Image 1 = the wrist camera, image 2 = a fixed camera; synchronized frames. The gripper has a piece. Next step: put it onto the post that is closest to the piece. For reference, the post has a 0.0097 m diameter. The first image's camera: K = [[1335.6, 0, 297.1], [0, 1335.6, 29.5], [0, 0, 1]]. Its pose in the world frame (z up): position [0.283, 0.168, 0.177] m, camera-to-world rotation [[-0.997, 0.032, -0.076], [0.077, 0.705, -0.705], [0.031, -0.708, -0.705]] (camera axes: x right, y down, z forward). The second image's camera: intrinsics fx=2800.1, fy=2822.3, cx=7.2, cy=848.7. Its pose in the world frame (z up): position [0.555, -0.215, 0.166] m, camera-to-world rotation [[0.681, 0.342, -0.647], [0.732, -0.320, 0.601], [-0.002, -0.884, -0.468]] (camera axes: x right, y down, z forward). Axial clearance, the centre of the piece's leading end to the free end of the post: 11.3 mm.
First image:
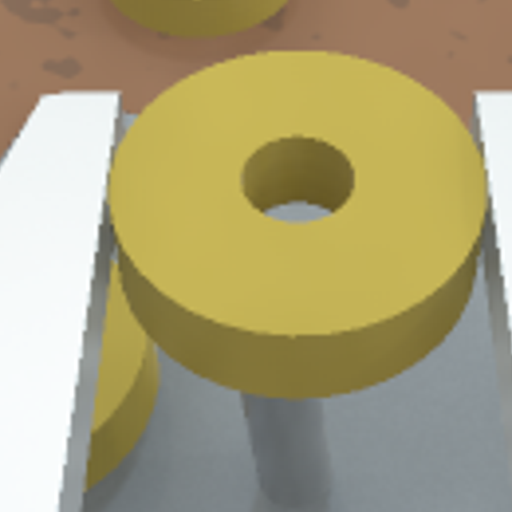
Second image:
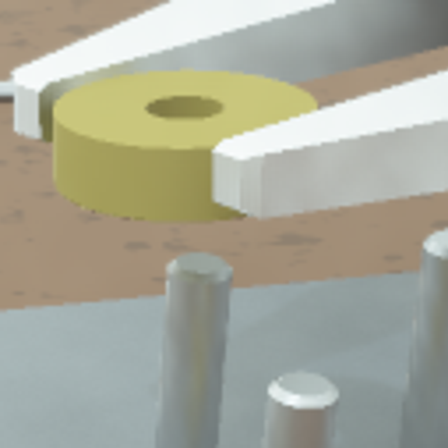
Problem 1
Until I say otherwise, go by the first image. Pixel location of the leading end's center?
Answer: (297, 244)

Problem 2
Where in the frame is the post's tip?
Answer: (266, 312)

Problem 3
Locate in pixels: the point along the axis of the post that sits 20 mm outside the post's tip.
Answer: (245, 196)

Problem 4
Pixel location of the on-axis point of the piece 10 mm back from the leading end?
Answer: (297, 182)

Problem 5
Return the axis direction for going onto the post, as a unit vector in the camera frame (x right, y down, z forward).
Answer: [0.09, 0.74, 0.67]

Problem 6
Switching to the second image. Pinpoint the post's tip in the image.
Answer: (200, 262)

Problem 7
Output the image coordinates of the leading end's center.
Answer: (184, 180)

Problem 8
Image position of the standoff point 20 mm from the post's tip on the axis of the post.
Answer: (211, 131)

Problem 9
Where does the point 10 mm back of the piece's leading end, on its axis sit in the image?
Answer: (184, 112)

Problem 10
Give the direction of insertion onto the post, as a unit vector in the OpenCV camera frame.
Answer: [-0.04, 0.82, 0.58]

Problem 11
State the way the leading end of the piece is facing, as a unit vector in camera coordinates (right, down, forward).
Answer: [0.02, 0.86, 0.52]

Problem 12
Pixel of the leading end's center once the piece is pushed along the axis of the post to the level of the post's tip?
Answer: (178, 252)

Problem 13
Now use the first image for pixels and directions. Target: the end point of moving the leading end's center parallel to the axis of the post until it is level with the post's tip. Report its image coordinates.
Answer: (306, 307)

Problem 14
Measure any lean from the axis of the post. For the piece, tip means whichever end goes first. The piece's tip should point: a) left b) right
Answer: b

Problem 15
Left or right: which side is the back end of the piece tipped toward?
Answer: Right

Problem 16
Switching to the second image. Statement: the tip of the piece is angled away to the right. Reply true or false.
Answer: true

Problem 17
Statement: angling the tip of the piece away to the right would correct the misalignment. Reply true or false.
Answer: false
